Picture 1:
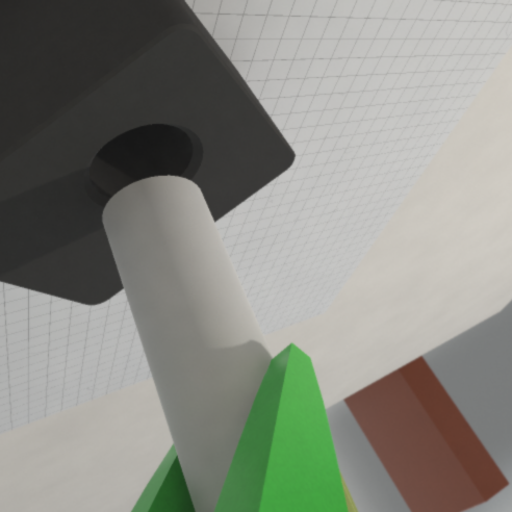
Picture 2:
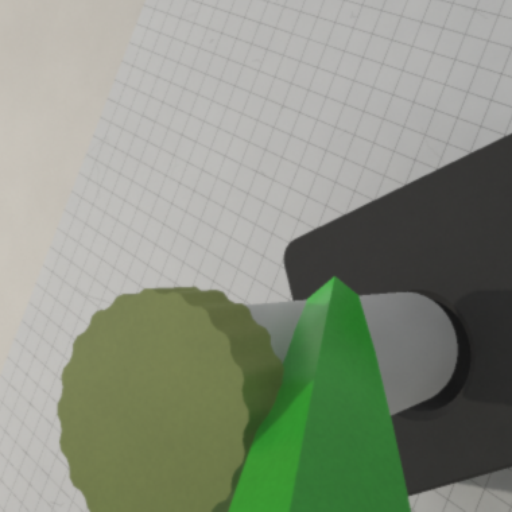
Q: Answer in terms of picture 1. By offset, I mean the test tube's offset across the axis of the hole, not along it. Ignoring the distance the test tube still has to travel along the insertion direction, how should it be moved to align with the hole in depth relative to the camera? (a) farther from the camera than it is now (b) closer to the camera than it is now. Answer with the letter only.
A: b
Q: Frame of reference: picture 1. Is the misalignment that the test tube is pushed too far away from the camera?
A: Yes
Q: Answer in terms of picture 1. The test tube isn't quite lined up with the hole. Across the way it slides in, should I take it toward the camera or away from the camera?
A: toward
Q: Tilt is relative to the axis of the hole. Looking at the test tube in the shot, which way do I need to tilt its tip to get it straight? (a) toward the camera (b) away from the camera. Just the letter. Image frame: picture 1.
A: a
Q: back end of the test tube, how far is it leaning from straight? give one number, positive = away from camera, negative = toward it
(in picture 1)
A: -3°
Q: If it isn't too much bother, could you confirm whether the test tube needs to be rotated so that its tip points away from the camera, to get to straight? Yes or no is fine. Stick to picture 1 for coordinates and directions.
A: No
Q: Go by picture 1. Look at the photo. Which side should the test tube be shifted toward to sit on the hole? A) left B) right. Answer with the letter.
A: B
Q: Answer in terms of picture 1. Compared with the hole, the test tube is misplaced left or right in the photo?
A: Left
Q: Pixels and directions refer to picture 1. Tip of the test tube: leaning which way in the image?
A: Right
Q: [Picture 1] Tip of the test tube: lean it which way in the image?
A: Left
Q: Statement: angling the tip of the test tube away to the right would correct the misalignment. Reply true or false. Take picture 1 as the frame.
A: false
